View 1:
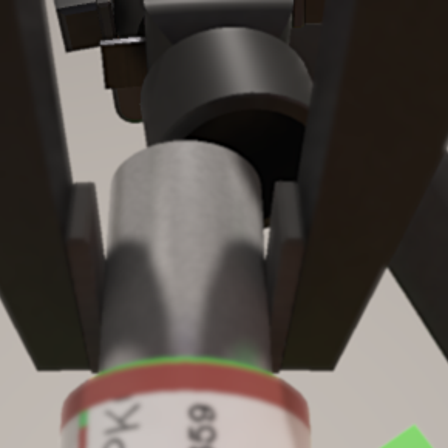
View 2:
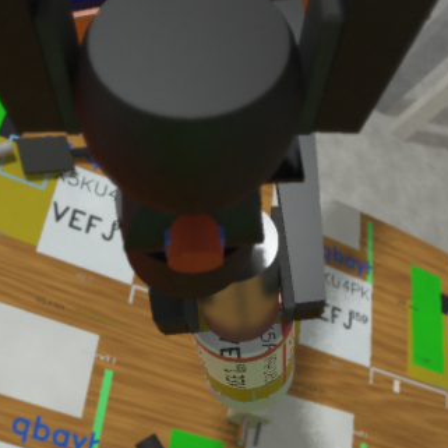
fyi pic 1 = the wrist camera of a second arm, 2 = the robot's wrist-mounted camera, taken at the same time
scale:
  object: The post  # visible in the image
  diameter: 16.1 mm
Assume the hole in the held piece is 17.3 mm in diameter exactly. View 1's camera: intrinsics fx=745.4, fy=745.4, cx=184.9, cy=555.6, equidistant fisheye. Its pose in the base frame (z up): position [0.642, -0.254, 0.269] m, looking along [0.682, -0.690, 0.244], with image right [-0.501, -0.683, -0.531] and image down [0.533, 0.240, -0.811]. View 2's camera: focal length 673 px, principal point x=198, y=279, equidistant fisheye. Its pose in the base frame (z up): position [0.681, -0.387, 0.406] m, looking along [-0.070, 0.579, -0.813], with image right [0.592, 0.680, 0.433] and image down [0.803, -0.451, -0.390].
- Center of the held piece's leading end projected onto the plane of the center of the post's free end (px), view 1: x=248, y=199
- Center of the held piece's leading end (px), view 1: x=246, y=169
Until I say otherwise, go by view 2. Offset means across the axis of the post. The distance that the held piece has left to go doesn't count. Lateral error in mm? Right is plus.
-6.9 mm
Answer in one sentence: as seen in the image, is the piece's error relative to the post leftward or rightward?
Its error is leftward.
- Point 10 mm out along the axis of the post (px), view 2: x=226, y=209
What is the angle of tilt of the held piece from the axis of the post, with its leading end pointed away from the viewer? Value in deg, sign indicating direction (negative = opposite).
8
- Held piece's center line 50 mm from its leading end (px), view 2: x=188, y=36
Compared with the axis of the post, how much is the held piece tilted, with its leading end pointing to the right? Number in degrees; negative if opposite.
-6
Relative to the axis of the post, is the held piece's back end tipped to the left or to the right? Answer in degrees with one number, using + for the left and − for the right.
-6
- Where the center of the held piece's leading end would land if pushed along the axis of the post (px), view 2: x=191, y=251
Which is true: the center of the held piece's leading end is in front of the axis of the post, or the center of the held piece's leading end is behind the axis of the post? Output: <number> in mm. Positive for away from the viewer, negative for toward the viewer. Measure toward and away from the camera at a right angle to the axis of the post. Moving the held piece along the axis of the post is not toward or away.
-0.5
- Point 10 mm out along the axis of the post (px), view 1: x=185, y=128
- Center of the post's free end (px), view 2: x=231, y=241
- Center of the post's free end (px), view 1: x=185, y=191
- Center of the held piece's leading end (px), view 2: x=188, y=238
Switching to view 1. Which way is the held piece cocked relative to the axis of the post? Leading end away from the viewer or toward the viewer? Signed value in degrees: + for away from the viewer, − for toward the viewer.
-7
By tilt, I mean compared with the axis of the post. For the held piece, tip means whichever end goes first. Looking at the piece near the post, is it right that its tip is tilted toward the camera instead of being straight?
Yes
